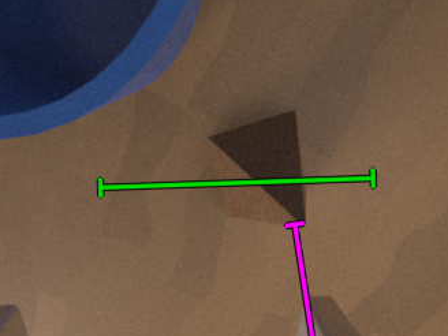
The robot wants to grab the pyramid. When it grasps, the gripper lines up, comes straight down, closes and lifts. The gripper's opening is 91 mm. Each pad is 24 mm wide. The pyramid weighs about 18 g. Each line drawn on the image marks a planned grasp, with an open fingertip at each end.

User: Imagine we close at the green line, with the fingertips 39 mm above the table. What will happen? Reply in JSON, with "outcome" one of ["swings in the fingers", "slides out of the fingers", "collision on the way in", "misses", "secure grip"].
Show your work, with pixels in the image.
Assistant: Open fingertips: (100, 187) and (373, 178)
Way in: clear.
The fingers overlap it by 26 mm from their tips.
Width at the pads: 16 mm
Once gripped, the pads press on it about 15° from head-on.
Weight: about 18 g
Center of mass: (266, 177), 0 mm horizontally from the middle of where it's gripped
The pads can hold that.
Answer: {"outcome": "secure grip"}
